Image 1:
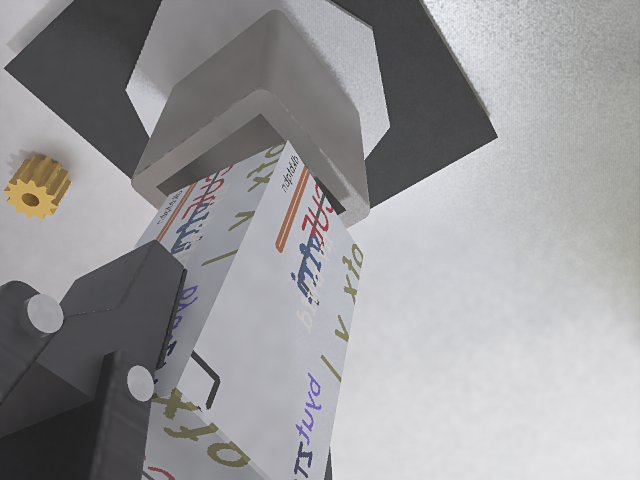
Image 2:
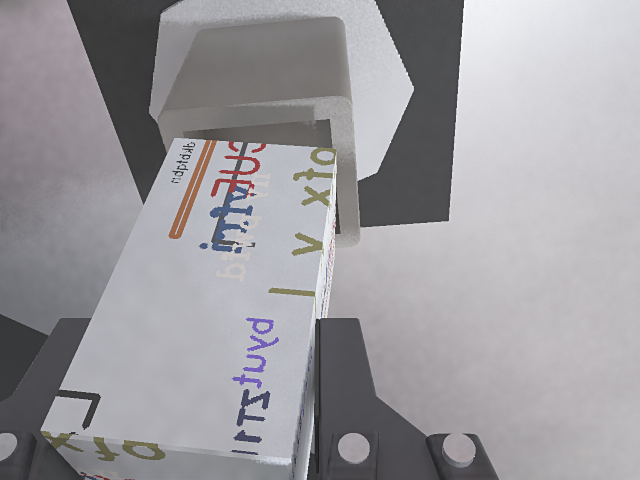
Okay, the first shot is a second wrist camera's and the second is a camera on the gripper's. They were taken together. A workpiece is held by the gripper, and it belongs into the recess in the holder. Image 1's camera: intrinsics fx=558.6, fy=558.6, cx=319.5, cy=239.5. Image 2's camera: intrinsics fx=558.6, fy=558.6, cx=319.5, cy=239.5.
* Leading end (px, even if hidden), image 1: (267, 223)
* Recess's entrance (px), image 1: (252, 198)
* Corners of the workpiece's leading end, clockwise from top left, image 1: (172, 194), (287, 141), (361, 253), (251, 289)
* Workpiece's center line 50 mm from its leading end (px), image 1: (201, 383)
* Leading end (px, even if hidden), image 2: (262, 200)
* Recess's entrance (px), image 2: (267, 186)
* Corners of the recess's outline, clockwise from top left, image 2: (182, 131), (329, 118), (340, 233), (214, 242)
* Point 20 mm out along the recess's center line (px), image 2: (261, 233)
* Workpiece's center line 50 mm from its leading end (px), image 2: (213, 385)
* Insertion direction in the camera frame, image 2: [0.00, -0.65, 0.76]
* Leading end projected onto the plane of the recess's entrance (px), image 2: (266, 167)
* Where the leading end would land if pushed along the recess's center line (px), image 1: (271, 190)

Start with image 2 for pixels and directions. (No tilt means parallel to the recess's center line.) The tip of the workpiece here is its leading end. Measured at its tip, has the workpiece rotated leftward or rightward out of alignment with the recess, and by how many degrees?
Rightward, 5.1°

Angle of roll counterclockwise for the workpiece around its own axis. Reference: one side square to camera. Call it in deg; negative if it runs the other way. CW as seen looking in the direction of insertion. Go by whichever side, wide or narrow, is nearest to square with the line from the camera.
15.2

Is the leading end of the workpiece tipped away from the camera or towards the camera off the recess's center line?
Towards

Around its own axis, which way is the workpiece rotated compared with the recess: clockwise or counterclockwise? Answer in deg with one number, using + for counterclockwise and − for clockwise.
-5.4

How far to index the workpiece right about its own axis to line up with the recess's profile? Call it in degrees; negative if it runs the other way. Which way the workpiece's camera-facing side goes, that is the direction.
-5.4

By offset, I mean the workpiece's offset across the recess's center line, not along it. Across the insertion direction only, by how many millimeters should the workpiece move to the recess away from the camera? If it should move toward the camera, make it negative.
+6.0 mm

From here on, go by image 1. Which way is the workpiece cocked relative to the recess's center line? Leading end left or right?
Right

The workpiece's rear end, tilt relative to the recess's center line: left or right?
Left
